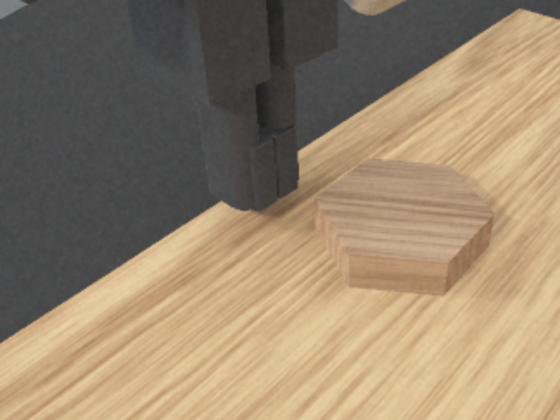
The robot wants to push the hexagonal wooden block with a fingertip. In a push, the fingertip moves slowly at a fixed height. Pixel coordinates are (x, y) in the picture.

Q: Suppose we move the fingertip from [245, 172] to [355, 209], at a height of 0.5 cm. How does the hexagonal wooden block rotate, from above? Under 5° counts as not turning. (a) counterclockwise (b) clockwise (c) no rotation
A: c
